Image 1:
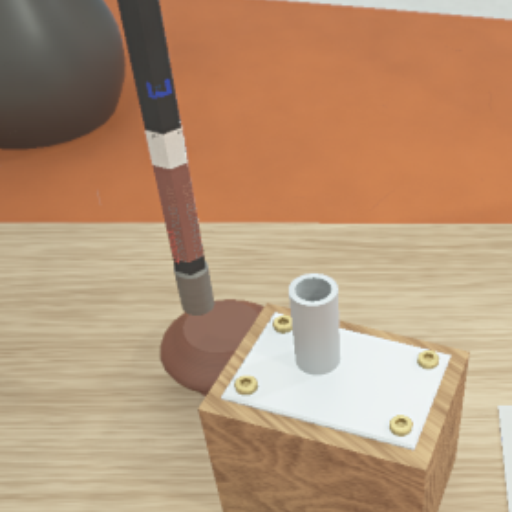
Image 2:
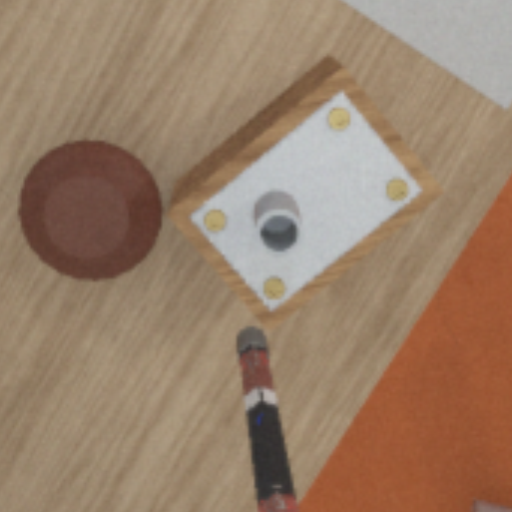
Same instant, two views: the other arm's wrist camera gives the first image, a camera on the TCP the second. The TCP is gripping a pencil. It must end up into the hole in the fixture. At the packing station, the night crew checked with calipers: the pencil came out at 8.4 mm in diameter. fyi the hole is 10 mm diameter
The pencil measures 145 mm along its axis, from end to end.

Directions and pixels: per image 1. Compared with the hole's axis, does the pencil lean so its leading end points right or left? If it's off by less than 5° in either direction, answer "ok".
ok
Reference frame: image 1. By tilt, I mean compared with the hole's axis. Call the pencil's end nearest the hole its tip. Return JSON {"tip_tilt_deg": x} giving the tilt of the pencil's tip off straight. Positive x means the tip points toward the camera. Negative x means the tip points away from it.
{"tip_tilt_deg": -2}
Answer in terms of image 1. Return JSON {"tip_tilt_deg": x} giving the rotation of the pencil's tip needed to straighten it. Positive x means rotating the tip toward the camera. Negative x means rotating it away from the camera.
{"tip_tilt_deg": 2}
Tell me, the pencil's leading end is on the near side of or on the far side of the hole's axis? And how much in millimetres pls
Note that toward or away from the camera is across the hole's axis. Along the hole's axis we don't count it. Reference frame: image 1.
near side, 3.4 mm
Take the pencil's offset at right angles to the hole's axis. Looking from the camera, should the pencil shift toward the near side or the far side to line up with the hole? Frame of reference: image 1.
Far side
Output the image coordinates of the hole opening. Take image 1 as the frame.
(313, 289)
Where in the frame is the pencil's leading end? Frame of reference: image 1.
(198, 307)
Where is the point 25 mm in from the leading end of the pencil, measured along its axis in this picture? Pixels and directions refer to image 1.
(183, 229)
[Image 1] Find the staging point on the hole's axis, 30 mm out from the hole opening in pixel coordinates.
(306, 193)
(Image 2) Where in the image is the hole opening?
(279, 233)
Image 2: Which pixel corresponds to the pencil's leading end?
(251, 340)
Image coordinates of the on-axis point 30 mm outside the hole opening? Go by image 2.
(283, 262)
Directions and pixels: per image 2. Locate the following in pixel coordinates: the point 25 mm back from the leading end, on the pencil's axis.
(256, 372)
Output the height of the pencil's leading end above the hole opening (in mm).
1.1 mm
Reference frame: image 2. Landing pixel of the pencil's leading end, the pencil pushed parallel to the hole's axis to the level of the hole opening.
(251, 338)
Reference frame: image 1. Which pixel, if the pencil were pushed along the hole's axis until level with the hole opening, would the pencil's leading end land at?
(199, 310)
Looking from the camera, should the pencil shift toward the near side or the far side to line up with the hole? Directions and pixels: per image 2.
Near side
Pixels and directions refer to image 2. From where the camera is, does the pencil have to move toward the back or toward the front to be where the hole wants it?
front
